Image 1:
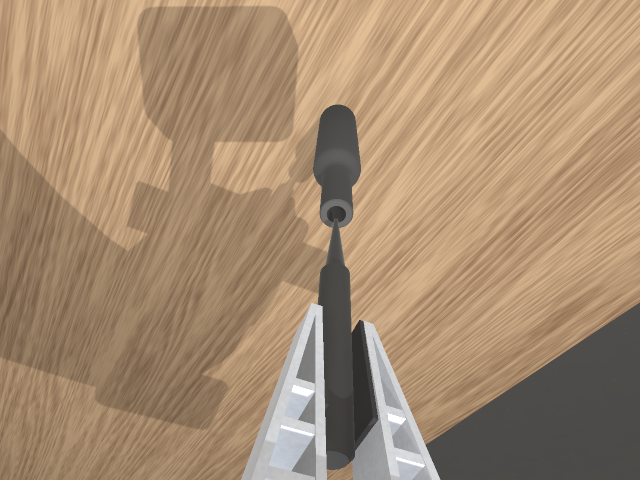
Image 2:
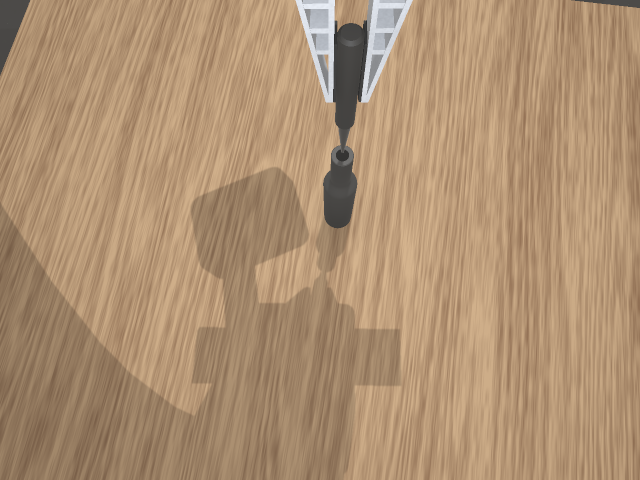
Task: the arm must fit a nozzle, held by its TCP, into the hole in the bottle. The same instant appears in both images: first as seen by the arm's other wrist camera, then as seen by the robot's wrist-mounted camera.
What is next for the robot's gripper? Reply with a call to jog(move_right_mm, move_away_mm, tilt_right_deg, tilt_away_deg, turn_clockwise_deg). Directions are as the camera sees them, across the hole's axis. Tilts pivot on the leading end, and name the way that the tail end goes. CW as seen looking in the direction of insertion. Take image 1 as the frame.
jog(0.1, 0.1, 0, 0, 0)
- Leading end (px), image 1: (336, 219)
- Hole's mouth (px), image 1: (336, 214)
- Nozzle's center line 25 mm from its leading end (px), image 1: (335, 268)
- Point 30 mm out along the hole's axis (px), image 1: (335, 272)
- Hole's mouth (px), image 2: (342, 155)
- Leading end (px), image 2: (342, 151)
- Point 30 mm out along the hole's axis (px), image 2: (345, 121)
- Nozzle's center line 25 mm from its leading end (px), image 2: (344, 124)
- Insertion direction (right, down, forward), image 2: [0.02, 0.23, 0.97]
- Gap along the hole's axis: 3.4 mm
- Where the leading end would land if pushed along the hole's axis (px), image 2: (342, 155)
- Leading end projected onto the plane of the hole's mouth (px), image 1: (336, 214)
